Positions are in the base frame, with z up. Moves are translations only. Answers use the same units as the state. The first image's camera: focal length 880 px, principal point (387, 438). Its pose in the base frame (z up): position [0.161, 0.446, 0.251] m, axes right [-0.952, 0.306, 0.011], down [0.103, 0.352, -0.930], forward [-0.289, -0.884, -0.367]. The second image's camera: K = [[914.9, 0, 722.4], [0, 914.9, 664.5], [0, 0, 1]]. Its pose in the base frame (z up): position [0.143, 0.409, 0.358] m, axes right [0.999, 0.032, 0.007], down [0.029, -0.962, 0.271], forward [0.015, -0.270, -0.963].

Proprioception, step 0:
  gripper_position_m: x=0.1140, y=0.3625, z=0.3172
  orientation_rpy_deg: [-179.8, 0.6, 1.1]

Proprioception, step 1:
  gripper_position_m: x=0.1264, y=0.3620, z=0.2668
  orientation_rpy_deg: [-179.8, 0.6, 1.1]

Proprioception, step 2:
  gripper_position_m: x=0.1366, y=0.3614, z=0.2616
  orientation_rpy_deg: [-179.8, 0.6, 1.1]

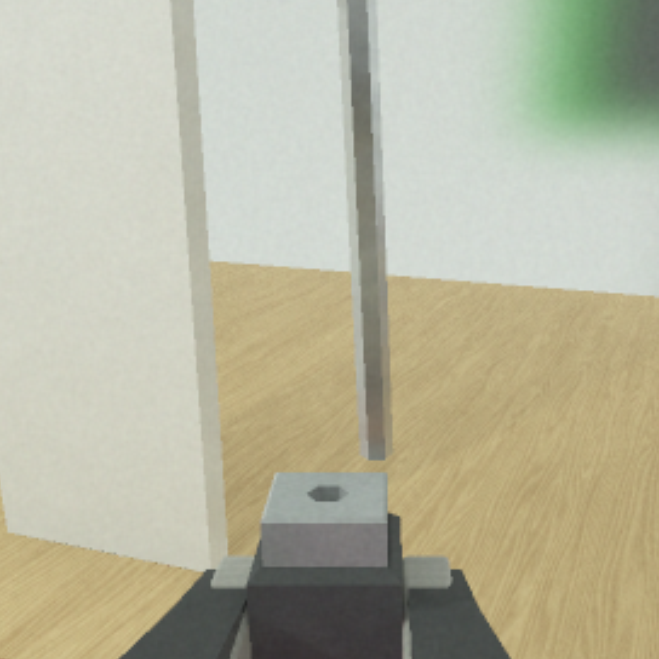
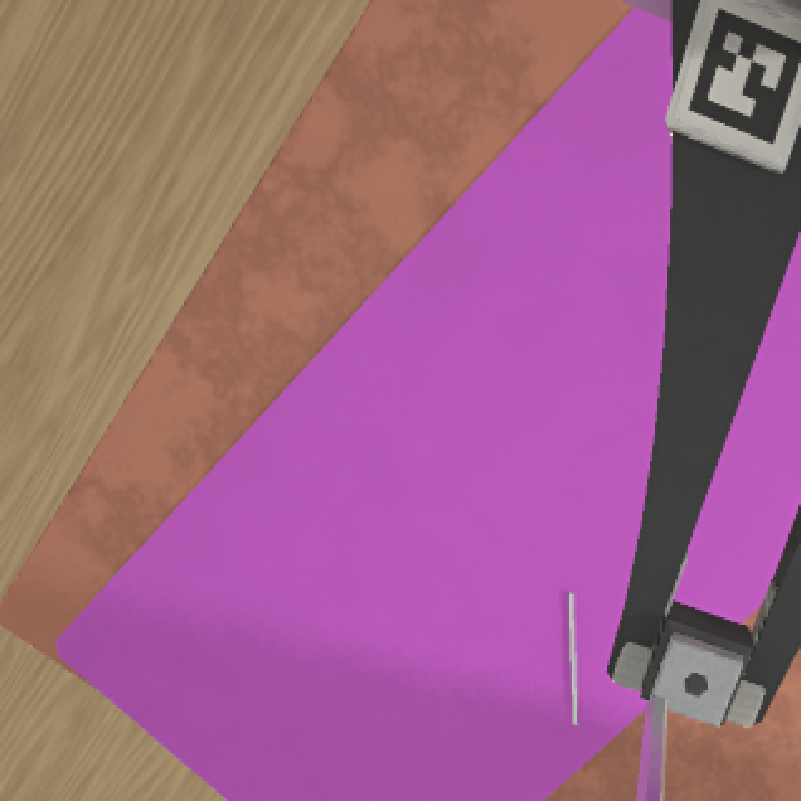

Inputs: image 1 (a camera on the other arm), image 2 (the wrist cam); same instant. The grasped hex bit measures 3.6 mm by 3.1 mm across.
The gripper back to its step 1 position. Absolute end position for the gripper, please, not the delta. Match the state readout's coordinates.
x=0.1264, y=0.3620, z=0.2668
